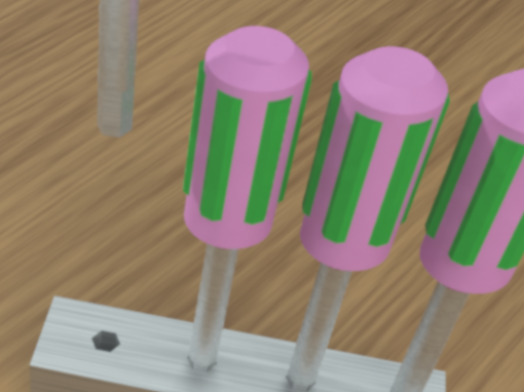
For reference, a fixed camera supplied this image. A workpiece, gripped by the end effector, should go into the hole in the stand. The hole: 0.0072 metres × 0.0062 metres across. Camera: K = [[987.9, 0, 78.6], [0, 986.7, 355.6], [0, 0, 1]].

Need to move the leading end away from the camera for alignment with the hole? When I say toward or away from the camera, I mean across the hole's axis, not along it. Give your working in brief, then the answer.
Leading end at [114, 128], hole at [105, 341]
Gap along the axis ≈ 66.1 mm
Pushed straight in, it lands at [101, 353]
Its miss has a component of 12.5 px toward the camera
Scale that way ≈ 3.2 px/mm
Offset = 12.5 / 3.2 = 3.9 mm
Answer: yes

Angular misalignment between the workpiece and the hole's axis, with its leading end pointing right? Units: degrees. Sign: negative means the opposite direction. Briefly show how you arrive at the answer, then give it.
Leading end at [114, 128]
20 mm back along its center line: [118, 31]
If it were straight, that would be at [119, 33]
The difference has a component of 1.7 px left
At about 5.85 px/mm, that's 1.7 / 5.85 = 0.3 mm
Its rear end leans asin(0.3 / 20) = 1° that way, so its leading end points right
Answer: 1

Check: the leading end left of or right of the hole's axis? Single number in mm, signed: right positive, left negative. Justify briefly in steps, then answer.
Leading end at [114, 128], hole at [105, 341]
Gap along the axis ≈ 66.1 mm
Pushed straight in, it lands at [101, 353]
Its miss has a component of 3.8 px left
Scale that way ≈ 4.18 px/mm
Offset = 3.8 / 4.18 = 0.9 mm
Answer: -0.9
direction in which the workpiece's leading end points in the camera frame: [-0.01, 0.66, 0.75]
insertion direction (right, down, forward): [-0.02, 0.63, 0.77]
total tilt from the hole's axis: 2°
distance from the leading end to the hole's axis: 4.0 mm
